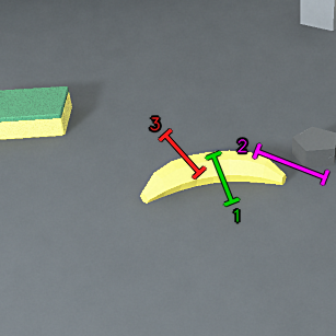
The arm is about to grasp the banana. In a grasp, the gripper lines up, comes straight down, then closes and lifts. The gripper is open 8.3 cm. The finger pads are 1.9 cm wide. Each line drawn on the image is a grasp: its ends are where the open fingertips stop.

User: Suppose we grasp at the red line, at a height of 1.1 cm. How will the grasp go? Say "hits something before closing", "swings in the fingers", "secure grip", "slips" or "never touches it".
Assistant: hits something before closing
